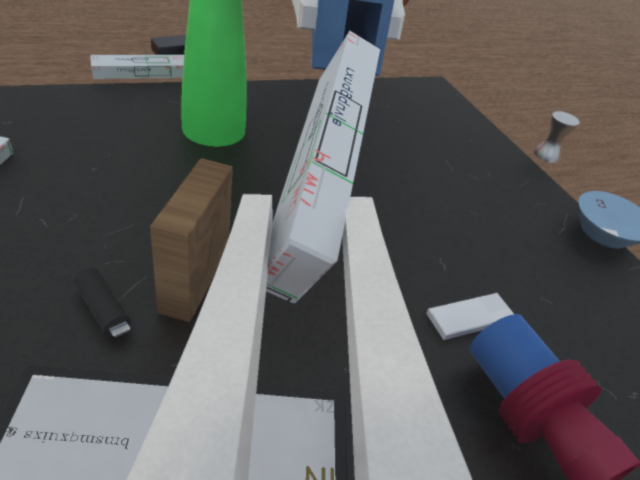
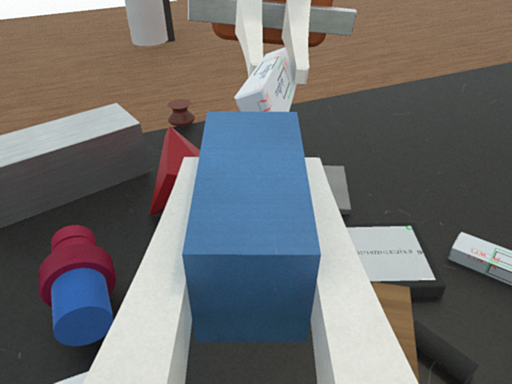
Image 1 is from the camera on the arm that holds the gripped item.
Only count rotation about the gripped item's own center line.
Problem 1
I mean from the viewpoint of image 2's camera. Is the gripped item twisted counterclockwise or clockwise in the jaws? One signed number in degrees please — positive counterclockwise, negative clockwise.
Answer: 26
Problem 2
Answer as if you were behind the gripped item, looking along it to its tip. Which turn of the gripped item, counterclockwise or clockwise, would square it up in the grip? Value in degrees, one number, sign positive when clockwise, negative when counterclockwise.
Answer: -26
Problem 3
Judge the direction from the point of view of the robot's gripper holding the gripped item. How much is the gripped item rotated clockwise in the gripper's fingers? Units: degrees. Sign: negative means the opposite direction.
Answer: 26
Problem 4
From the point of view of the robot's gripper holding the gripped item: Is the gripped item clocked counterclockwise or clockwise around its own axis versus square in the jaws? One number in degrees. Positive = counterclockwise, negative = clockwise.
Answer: -26
